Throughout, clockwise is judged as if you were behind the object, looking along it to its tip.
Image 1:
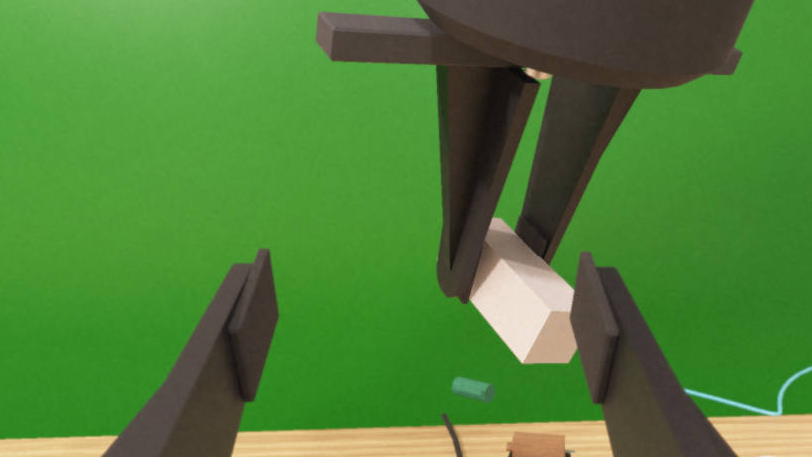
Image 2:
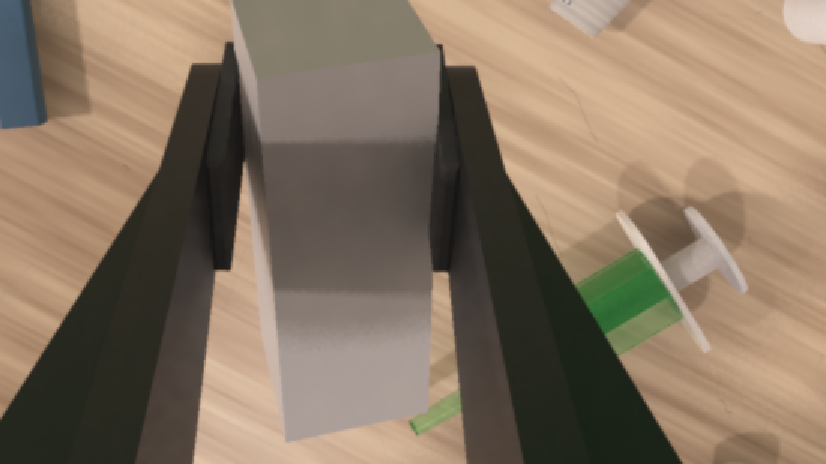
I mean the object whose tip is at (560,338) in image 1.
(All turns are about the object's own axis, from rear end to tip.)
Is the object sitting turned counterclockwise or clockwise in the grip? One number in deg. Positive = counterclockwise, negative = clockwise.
13.3
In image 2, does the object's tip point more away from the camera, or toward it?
away
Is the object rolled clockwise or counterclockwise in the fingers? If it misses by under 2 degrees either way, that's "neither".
counterclockwise
